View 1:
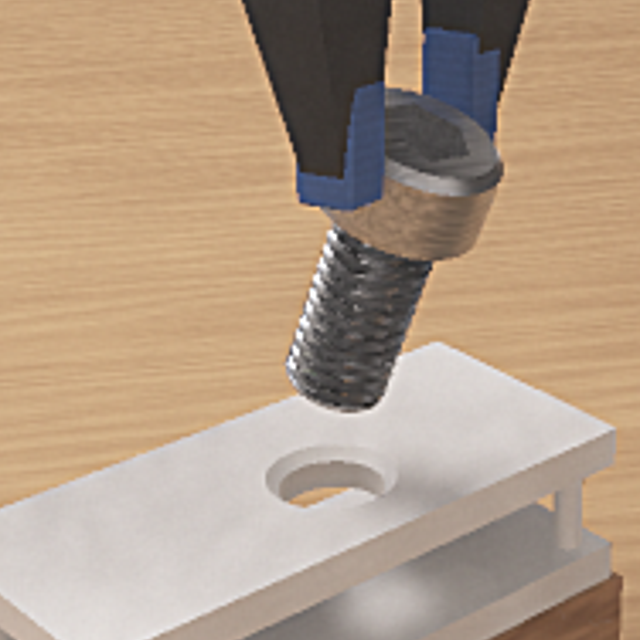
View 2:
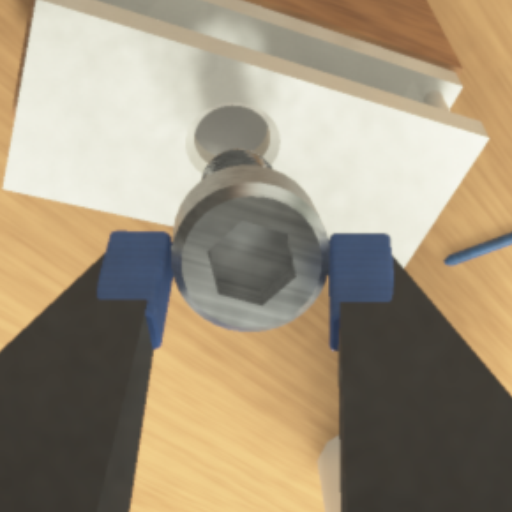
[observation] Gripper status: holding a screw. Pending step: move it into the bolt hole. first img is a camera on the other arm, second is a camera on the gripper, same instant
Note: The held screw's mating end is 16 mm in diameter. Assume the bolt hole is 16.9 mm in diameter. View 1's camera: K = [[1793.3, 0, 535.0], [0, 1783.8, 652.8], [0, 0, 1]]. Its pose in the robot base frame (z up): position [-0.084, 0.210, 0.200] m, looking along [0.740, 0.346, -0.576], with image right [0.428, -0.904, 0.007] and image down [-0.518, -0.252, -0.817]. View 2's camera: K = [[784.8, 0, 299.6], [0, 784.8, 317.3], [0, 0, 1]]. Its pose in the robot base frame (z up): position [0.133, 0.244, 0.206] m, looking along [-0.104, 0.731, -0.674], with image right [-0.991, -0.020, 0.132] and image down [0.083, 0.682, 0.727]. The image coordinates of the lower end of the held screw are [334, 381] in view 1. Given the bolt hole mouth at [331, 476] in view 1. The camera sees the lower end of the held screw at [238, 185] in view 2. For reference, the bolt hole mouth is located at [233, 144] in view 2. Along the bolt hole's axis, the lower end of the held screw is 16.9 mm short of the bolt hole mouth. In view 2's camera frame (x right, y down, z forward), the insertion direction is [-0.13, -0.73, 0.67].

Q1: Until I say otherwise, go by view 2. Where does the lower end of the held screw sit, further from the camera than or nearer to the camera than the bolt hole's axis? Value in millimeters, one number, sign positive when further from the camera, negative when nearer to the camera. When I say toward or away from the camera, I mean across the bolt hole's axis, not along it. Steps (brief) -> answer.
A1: View 2: tip at [238, 185], bolt hole at [233, 144]
View 1: tip at [334, 381], bolt hole at [331, 476]
Let g be the gap along the axis, d the offset away from view 2's camera, and s the offset to the right in view 2
s ≈ 0.0 mm
In view 2 it looks 8.3 mm out along the axis: 0.57 g + 0.82 d = 8.3
In view 1 it looks 14.3 mm out along the axis: 0.87 g + 0.24 d - 0.43 s = 14.3
Solving: g = 16.9 mm, d = -1.6 mm
So: -1.6
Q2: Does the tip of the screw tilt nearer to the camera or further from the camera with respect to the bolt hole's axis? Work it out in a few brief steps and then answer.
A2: Tip at [238, 185]
30 mm back along its center line: [247, 233]
If it were straight, that would be at [251, 288]
The difference has a component of 46.7 px nearer to the camera
At about 4.21 px/mm, that's 46.7 / 4.21 = 11.1 mm
Its back end leans asin(11.1 / 30) = 22° that way, so its tip points further from the camera
So: Further
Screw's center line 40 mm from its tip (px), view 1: [412, 158]
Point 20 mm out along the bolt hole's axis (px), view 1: [323, 361]
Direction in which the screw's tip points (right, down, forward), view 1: [-0.35, 0.67, 0.66]
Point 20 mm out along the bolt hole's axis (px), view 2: [240, 201]
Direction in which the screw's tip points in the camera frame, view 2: [-0.12, -0.42, 0.90]
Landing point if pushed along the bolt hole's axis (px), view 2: [232, 138]
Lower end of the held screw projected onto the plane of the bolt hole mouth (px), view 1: [340, 477]
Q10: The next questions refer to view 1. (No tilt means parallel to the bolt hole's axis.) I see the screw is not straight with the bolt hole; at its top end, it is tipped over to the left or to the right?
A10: It is tipped to the right.
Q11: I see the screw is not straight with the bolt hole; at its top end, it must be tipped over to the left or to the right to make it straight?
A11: It must be tipped to the left.
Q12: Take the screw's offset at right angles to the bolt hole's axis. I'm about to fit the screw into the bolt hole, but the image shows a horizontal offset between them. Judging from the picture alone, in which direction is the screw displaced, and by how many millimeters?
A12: Right, 1.4 mm.
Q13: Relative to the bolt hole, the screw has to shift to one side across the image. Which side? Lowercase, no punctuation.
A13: left
